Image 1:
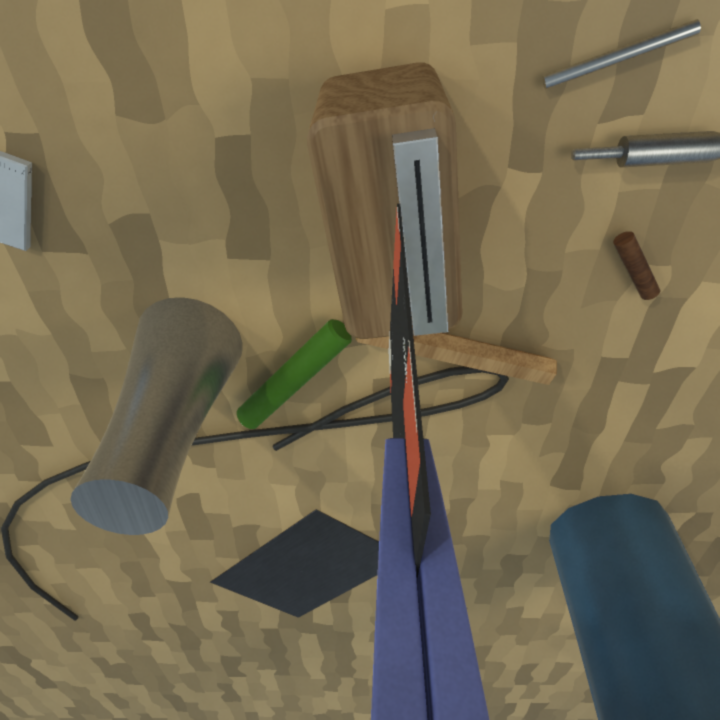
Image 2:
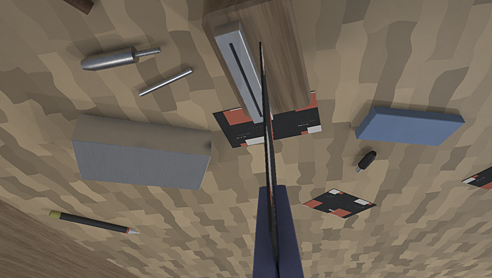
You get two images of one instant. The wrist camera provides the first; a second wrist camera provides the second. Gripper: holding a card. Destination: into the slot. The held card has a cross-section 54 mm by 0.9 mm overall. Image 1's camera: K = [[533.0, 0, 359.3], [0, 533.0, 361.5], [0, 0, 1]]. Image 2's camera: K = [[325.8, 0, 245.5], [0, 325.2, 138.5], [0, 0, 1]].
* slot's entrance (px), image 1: x=424, y=250
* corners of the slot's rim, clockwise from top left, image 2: x=229, y=44, x=232, y=43, x=262, y=115, x=259, y=116
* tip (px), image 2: x=266, y=91
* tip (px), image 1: x=393, y=286
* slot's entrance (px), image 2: x=247, y=84
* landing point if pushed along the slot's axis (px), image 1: x=392, y=265
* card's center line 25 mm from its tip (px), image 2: x=269, y=128

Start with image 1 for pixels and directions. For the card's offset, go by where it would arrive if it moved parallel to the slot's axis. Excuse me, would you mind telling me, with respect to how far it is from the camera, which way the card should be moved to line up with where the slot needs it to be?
Nearer the camera

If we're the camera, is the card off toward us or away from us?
away from us
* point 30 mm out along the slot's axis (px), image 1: x=433, y=305
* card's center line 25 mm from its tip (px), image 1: x=397, y=346

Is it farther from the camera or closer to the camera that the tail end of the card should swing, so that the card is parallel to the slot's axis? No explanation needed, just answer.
closer

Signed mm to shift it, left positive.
-10 mm

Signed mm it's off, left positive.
10 mm
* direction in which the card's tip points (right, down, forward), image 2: [0.00, -0.73, 0.68]
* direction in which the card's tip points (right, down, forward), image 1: [0.00, -0.73, 0.68]
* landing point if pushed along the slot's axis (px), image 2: x=265, y=74

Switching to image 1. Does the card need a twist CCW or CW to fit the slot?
It needs a 9° twist CCW.

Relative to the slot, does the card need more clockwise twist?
No.
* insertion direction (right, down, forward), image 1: [0.01, -0.64, 0.77]
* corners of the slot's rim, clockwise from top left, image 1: x=414, y=163, x=419, y=162, x=432, y=320, x=427, y=321
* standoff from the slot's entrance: 12 mm
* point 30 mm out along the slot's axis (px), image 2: x=250, y=130

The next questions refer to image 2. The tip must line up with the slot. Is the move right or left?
left
